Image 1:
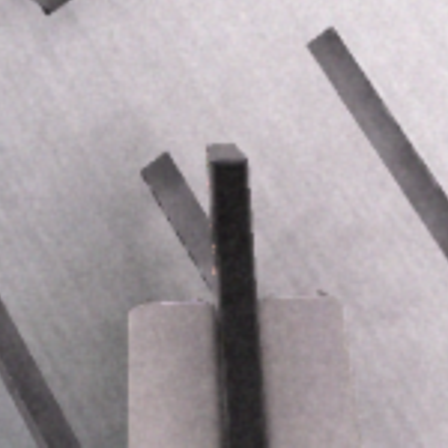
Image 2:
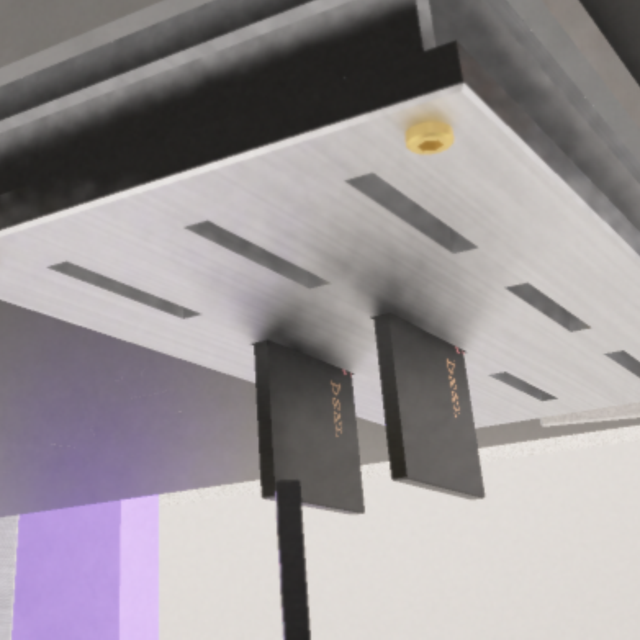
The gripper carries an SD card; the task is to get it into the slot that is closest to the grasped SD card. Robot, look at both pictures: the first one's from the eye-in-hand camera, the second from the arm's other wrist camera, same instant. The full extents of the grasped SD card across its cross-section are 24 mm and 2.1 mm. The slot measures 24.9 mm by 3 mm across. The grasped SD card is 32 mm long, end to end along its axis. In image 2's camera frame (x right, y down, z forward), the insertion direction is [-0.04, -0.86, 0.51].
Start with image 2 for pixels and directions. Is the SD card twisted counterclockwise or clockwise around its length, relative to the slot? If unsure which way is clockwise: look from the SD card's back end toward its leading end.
clockwise
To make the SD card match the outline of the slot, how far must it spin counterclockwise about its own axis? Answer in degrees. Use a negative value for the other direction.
31
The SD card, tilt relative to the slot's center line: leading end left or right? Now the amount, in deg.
0°
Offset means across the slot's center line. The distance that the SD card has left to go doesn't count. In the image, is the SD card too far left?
No
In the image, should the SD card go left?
Yes
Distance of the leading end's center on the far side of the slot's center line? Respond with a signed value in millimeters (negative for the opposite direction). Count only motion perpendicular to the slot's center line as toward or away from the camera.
0.3
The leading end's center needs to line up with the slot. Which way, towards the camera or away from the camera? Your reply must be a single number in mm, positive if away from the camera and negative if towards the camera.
-0.3
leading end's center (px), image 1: [231, 335]
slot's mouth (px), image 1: [236, 299]
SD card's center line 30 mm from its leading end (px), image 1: [243, 417]
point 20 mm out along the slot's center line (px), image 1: [243, 332]
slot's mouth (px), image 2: [263, 257]
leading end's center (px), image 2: [286, 499]
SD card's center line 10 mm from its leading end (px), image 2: [294, 619]
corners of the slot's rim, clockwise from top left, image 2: [182, 227], [207, 220], [332, 283], [309, 288]
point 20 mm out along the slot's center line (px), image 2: [274, 457]
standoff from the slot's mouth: 23.8 mm
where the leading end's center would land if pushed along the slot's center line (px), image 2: [271, 257]
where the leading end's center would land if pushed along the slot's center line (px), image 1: [224, 295]
